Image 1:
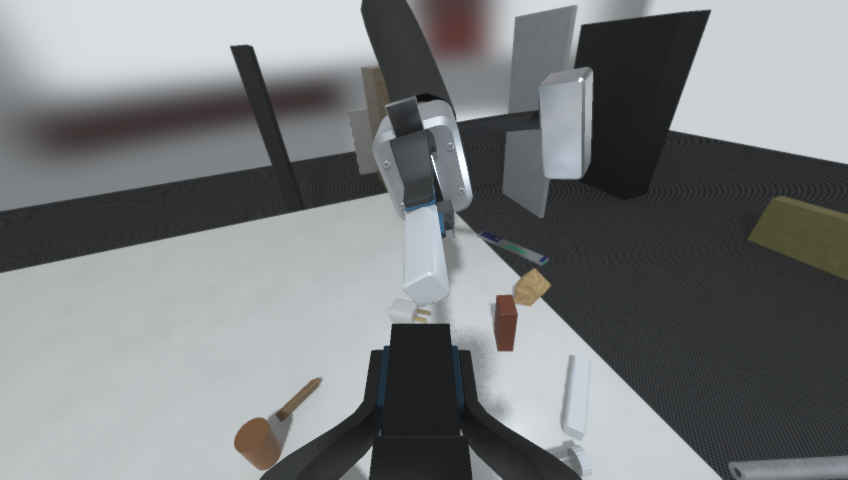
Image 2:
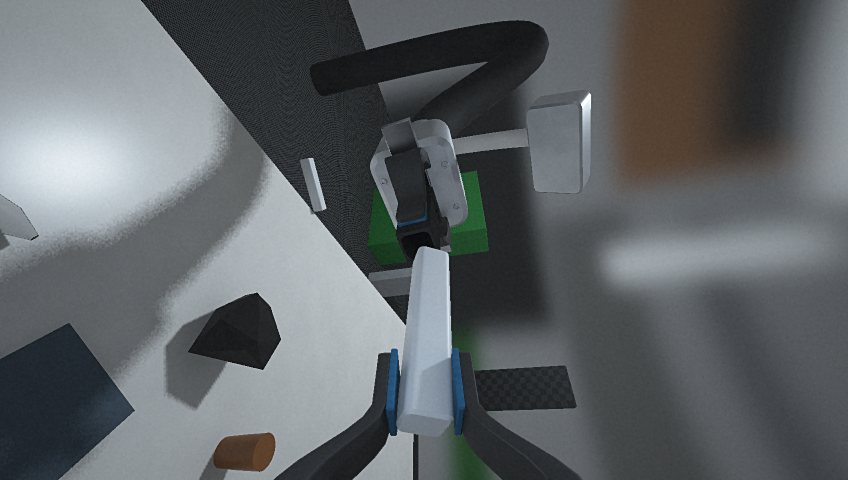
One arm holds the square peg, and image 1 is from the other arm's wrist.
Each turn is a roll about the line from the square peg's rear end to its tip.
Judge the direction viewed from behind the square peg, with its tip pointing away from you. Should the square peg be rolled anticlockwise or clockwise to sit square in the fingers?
Anticlockwise
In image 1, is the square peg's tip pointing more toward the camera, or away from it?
Toward
